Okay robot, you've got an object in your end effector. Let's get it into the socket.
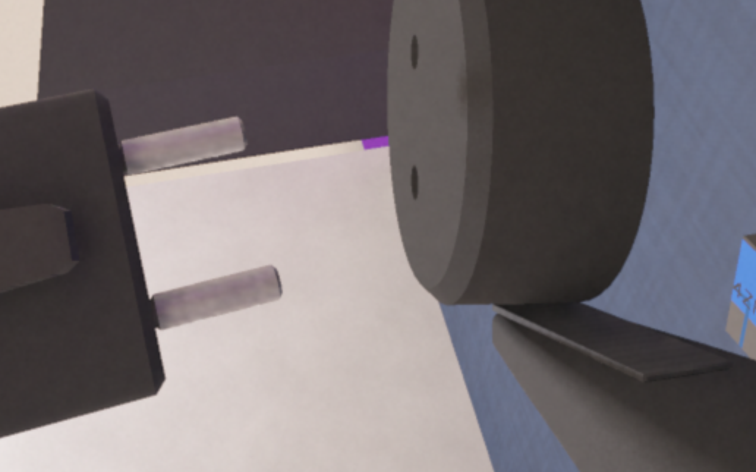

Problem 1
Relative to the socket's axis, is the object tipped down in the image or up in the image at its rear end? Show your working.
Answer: Tip at (260, 205)
20 mm back along its center line: (100, 243)
If it were straight, that would be at (99, 207)
The difference has a component of 33.7 px down in the image
At about 8.28 px/mm, that's 33.7 / 8.28 = 4.1 mm
Its rear end leans asin(4.1 / 20) = 12° that way, so its tip points up in the image
Answer: down
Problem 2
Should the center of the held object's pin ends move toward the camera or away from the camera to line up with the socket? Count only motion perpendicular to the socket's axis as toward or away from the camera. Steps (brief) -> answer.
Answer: Tip at (260, 205), socket at (414, 117)
Gap along the axis ≈ 22.9 mm
Pushed straight in, it lands at (441, 203)
Its miss has a component of 24.3 px toward the camera
Scale that way ≈ 1.64 px/mm
Offset = 24.3 / 1.64 = 14.8 mm
Answer: away
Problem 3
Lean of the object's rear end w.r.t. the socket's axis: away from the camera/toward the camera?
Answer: toward
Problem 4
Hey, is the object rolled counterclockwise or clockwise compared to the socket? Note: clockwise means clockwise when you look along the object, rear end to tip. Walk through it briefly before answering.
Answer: Across its tip, its midline runs from (239, 117) to (282, 298)
Matched to the socket, that would run from (242, 114) to (278, 295)
So it's rolled about 14° counterclockwise
Answer: counterclockwise
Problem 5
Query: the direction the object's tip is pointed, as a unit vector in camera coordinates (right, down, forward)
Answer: [0.96, -0.20, 0.21]
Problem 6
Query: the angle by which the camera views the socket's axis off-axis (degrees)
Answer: 78
